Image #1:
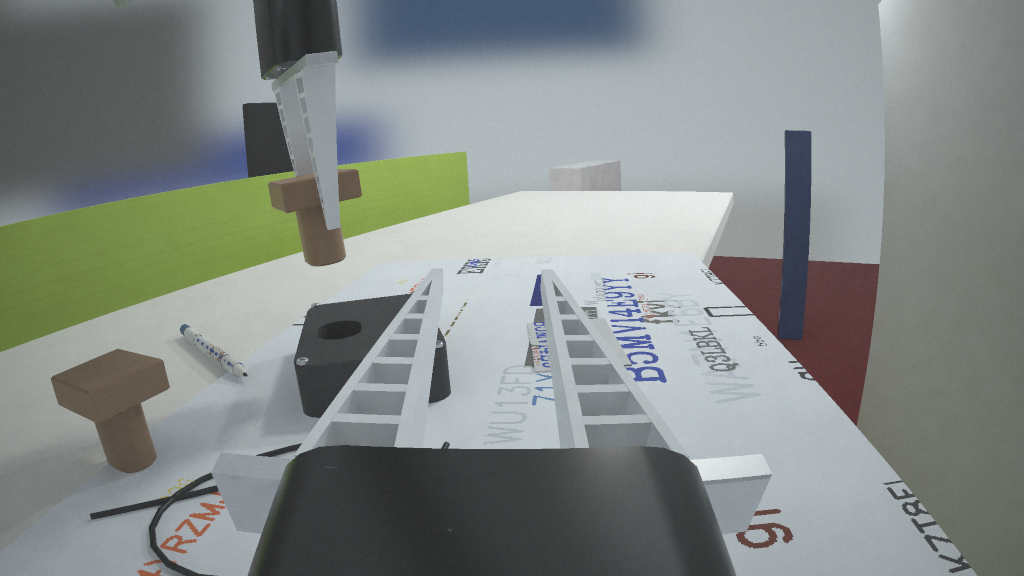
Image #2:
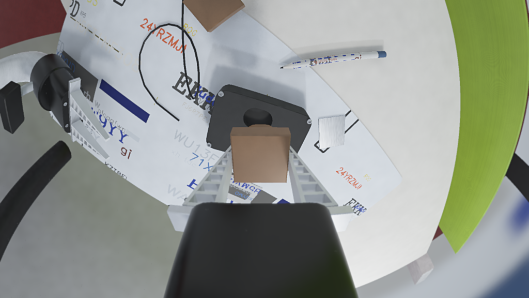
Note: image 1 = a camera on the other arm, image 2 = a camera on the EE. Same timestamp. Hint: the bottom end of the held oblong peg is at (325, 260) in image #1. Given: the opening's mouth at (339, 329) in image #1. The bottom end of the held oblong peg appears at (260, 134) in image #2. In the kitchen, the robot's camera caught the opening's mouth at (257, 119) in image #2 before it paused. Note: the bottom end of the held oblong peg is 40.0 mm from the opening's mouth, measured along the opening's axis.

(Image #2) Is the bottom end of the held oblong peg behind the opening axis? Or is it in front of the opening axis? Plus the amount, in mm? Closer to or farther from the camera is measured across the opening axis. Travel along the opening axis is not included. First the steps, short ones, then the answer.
Image #2: leading end at (260, 134), opening at (257, 119)
Image #1: leading end at (325, 260), opening at (339, 329)
Let g be the gap along the axis, d the offset away from image #2's camera, and s the offset to the right in image #2
s ≈ 2.8 mm
In image #2 it looks 14.2 mm out along the axis: 0.4 g + 0.92 d - 0.01 s = 14.2
In image #1 it looks 38.9 mm out along the axis: 0.96 g + 0.07 d + 0.29 s = 38.9
Solving: g = 39.8 mm, d = -1.8 mm
Final answer: 1.8 mm in front

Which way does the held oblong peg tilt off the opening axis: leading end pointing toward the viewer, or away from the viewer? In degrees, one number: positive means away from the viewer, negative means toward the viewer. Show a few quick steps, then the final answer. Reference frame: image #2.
If it were straight, the held oblong peg would be seen about 28° from end-on
It's seen about 24° from end-on
Its back end leans 28 - 24 = 4° toward the viewer, so its leading end points away from the viewer
Final answer: 4

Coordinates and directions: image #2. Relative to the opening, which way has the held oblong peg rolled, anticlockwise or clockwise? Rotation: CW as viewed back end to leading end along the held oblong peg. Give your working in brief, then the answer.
Across its leading end, its midline runs from (246, 134) to (274, 134)
Matched to the opening, that would run from (246, 130) to (274, 138)
So it's rolled about 18° anticlockwise
Final answer: Anticlockwise
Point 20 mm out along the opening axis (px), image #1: (334, 295)
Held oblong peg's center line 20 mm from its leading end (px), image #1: (319, 225)
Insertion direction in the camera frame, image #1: [0.06, 0.97, 0.25]
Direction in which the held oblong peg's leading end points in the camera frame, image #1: [0.11, 0.95, 0.29]
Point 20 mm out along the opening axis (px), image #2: (257, 127)
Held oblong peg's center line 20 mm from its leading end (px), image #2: (260, 144)
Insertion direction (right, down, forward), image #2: [-0.04, -0.53, 0.85]
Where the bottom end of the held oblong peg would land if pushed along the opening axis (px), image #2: (260, 118)
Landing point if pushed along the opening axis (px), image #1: (335, 329)
